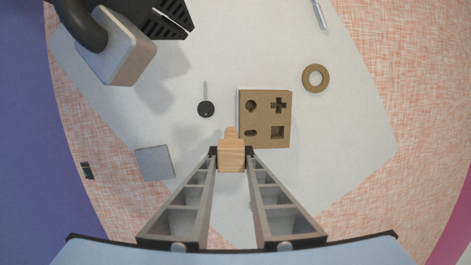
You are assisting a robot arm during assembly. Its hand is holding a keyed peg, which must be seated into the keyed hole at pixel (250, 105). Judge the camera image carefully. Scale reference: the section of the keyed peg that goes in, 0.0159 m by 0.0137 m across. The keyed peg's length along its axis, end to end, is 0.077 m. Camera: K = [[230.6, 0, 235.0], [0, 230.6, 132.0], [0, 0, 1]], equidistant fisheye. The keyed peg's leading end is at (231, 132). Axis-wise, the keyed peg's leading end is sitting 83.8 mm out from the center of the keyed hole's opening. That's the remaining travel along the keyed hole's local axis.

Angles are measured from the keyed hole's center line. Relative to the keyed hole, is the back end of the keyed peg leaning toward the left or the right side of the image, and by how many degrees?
Toward the left side, 3 degrees

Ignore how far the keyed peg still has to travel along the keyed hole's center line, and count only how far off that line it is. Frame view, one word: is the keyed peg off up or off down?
down

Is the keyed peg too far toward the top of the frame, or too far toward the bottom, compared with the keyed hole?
Too far toward the bottom
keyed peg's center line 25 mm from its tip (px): (231, 139)
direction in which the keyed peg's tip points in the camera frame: [-0.02, -0.25, 0.97]
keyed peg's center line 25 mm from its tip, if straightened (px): (232, 139)
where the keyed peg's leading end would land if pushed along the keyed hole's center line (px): (227, 116)
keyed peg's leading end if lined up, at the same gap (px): (262, 117)
